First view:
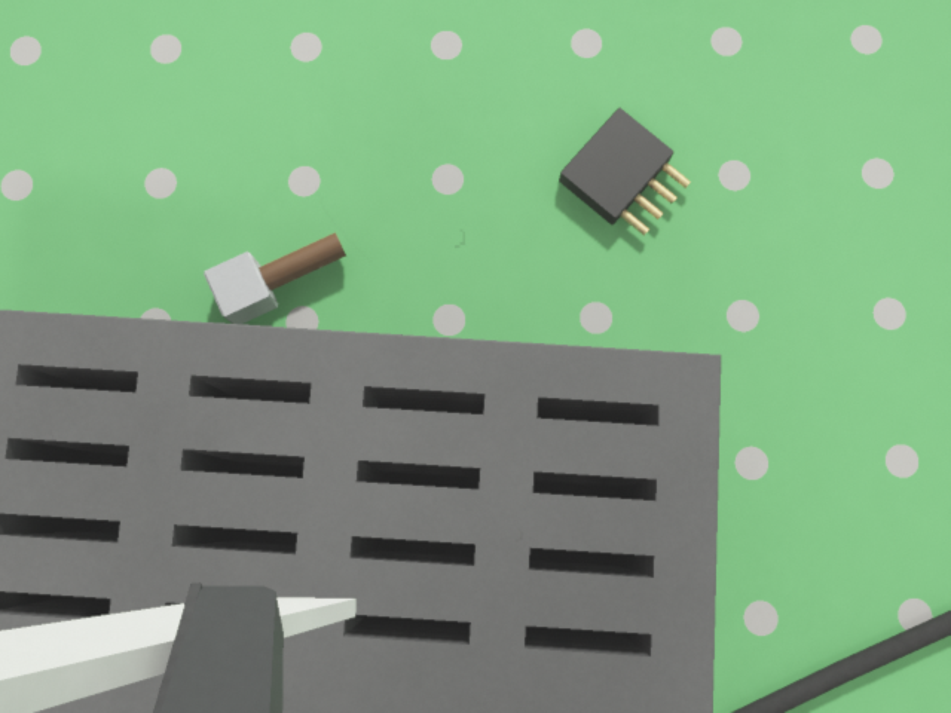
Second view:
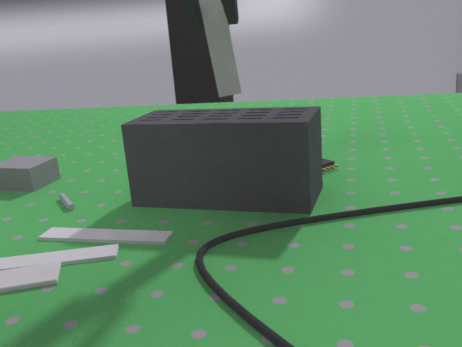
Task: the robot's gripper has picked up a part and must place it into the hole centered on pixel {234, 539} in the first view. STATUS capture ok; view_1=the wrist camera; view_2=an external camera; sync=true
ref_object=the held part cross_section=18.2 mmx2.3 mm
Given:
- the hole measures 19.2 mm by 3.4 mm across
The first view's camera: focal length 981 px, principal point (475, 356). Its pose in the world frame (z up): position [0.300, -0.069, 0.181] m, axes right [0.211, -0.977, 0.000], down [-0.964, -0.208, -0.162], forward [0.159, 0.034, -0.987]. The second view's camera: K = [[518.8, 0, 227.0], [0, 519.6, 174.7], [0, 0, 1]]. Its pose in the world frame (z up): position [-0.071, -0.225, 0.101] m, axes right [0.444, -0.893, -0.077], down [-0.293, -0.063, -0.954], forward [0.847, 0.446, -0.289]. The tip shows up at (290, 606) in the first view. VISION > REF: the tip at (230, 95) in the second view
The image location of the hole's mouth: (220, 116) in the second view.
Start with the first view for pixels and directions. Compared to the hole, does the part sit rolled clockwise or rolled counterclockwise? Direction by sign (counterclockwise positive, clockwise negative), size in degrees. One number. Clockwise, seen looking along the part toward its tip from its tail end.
4
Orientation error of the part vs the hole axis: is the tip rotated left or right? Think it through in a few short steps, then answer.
Tip at (290, 606)
50 mm back along its center line: (104, 645)
If it were straight, that would be at (181, 659)
The difference has a component of 79.7 px left
At about 11.67 px/mm, that's 79.7 / 11.67 = 6.8 mm
Its tail end leans asin(6.8 / 50) = 8° that way, so its tip points right
Answer: Right
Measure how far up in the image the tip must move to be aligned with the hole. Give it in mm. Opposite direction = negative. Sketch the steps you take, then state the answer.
Tip at (290, 606), hole at (234, 539)
Gap along the axis ≈ 17.5 mm
Pushed straight in, it lands at (311, 596)
Its miss has a component of 57.0 px down in the image
Scale that way ≈ 6.64 px/mm
Offset = 57.0 / 6.64 = 8.6 mm
Answer: 8.6
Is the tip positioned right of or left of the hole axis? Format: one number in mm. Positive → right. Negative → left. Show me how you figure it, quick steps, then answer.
Tip at (290, 606), hole at (234, 539)
Gap along the axis ≈ 17.5 mm
Pushed straight in, it lands at (311, 596)
Its miss has a component of 78.9 px right
Scale that way ≈ 6.5 px/mm
Offset = 78.9 / 6.5 = 12.1 mm
Answer: 12.1
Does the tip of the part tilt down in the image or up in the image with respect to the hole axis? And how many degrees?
1° down
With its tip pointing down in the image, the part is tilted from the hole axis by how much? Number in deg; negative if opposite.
1
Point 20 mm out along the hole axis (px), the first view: (198, 542)
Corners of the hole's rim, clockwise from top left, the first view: (174, 524), (297, 532), (295, 554), (171, 546)
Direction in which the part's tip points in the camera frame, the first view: [0.14, 0.18, 0.97]
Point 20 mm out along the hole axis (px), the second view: (218, 90)
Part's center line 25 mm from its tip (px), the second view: (224, 62)
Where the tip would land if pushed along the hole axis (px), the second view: (232, 117)
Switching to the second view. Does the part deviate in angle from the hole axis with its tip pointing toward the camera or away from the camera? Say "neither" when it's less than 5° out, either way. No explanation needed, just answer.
neither
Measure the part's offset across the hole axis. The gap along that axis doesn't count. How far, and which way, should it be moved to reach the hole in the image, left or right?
9.5 mm left
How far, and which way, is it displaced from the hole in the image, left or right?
9.5 mm right
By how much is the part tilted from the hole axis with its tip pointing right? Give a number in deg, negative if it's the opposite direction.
7
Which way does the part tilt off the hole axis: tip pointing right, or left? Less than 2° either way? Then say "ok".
Right
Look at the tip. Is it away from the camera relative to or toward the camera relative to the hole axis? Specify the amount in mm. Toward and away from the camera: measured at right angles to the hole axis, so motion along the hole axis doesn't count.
11.5 mm toward
